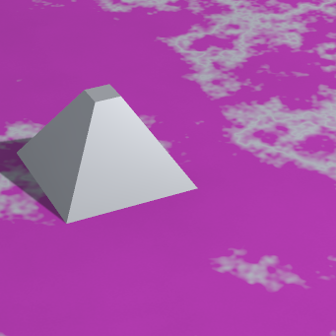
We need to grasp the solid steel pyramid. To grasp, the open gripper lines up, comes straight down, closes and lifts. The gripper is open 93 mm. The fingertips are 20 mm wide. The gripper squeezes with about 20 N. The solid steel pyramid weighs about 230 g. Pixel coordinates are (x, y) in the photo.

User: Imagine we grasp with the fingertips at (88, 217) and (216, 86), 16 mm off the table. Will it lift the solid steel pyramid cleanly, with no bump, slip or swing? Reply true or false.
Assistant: false
